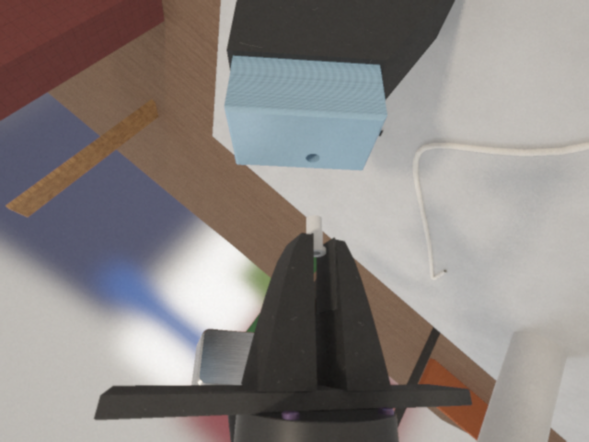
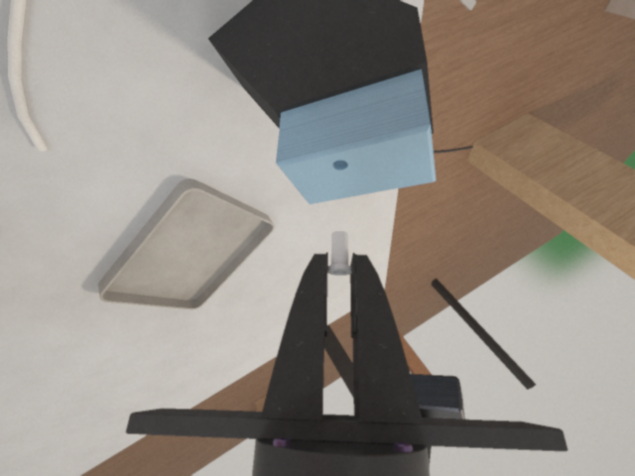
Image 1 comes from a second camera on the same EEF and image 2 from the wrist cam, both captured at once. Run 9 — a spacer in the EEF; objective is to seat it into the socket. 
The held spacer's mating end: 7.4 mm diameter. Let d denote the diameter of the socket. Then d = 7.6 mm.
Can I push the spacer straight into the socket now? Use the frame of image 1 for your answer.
No. Shift the spacer 0.6 mm left and 1.1 mm farther from the camera. Then slide it straight in.
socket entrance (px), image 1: [312, 158]
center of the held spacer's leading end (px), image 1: [314, 218]
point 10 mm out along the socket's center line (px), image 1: [312, 173]
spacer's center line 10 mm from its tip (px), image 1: [314, 238]
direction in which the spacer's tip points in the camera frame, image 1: [0.02, -0.90, 0.44]
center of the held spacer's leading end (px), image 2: [339, 234]
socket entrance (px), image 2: [340, 165]
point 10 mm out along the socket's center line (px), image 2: [340, 182]
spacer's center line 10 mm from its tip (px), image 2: [339, 255]
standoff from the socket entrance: 36.4 mm
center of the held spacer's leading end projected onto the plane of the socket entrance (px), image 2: [340, 166]
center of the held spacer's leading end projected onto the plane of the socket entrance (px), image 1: [313, 156]
